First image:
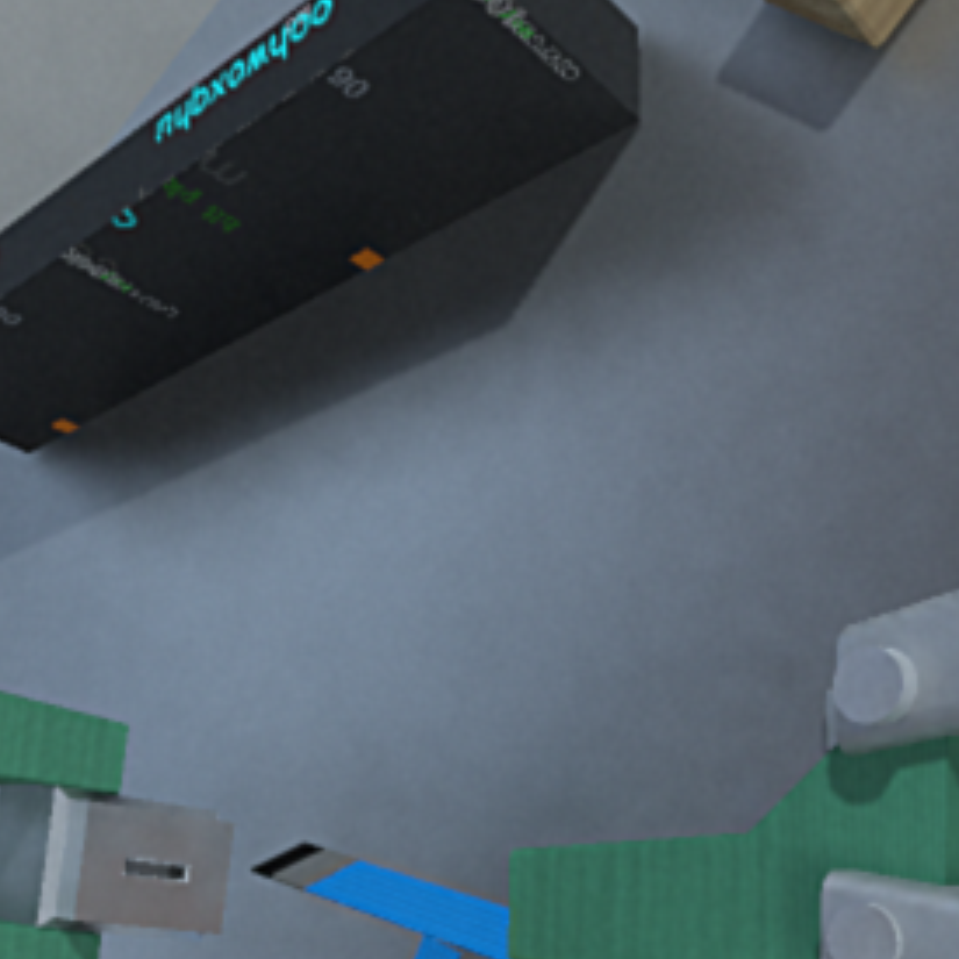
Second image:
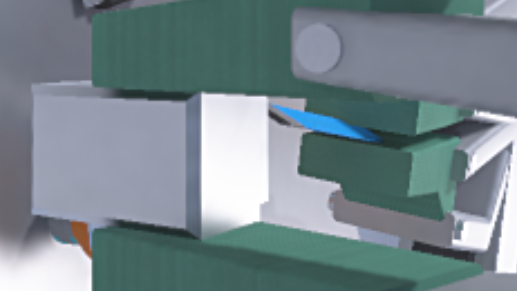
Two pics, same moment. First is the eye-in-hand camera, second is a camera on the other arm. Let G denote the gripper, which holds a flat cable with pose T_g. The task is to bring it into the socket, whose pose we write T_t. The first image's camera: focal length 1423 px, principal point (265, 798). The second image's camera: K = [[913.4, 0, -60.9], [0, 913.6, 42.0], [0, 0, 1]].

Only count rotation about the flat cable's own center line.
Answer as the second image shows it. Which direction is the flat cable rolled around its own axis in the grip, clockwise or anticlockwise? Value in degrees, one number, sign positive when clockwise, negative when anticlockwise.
23
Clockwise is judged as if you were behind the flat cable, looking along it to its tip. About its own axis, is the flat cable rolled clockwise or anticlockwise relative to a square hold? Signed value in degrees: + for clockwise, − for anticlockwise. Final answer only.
-23
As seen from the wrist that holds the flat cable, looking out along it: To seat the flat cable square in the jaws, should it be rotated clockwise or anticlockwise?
Clockwise
